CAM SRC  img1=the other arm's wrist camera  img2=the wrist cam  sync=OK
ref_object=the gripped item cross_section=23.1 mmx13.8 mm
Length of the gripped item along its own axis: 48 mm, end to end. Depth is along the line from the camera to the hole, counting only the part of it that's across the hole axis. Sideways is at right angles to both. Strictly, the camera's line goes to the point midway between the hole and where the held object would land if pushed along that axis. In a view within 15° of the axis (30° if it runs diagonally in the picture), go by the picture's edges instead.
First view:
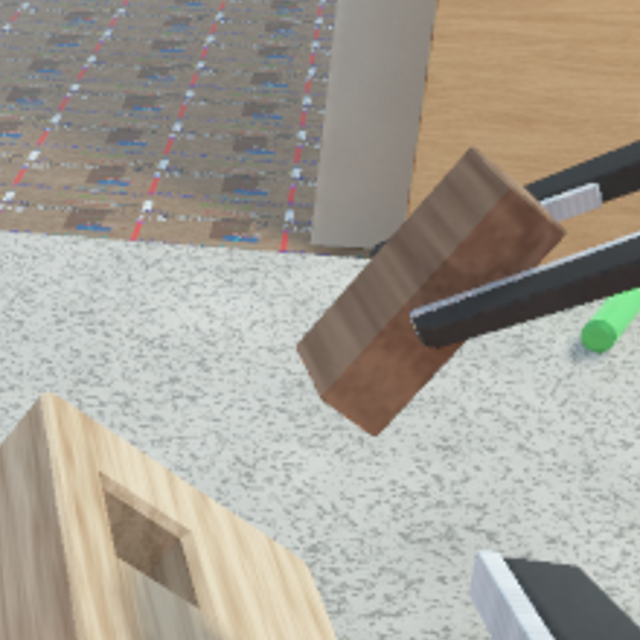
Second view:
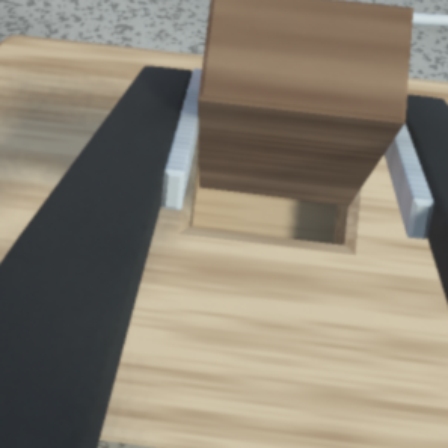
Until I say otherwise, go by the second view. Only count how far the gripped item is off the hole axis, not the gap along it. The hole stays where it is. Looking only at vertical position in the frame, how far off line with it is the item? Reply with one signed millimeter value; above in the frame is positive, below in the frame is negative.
-5.6 mm

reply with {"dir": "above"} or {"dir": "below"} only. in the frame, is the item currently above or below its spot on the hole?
{"dir": "below"}

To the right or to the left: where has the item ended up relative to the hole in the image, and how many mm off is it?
To the left, 2.0 mm

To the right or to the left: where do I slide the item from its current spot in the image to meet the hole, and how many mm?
To the right, 2.0 mm

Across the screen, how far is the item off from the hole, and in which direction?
2.0 mm to the left
